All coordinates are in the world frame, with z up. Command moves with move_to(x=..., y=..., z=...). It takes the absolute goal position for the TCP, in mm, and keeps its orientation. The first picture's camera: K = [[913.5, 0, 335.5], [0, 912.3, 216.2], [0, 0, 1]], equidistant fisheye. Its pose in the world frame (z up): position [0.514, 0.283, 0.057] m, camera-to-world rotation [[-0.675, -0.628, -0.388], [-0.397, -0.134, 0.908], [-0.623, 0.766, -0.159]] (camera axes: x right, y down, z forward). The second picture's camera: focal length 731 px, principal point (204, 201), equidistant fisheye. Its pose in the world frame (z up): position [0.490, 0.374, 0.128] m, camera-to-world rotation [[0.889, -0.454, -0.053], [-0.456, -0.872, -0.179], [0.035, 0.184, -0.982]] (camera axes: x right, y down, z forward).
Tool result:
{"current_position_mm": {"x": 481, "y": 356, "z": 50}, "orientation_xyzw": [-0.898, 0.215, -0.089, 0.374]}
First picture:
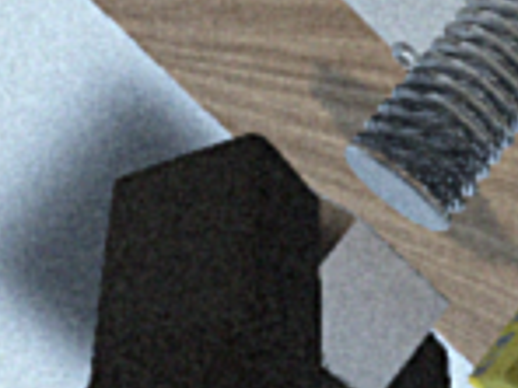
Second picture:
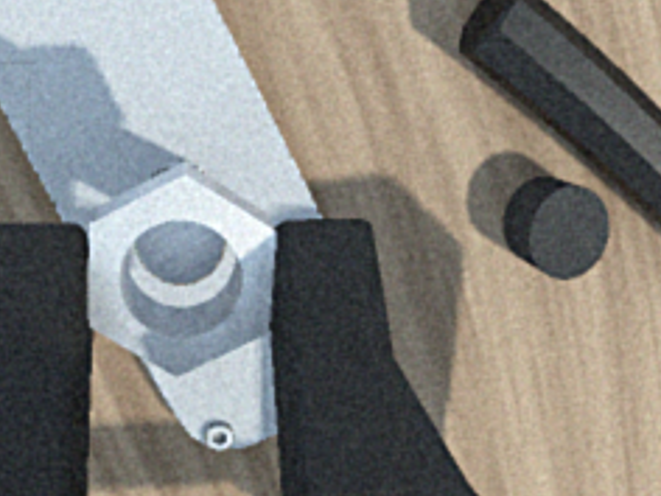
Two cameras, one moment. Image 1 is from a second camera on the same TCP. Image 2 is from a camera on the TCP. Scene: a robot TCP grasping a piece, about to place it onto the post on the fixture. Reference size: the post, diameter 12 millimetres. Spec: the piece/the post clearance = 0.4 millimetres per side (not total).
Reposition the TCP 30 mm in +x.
move_to(x=511, y=356, z=50)
